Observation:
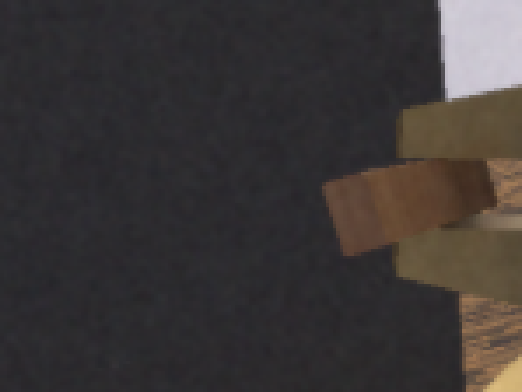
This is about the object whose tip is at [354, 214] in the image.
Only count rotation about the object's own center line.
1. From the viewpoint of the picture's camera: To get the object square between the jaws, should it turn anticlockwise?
No
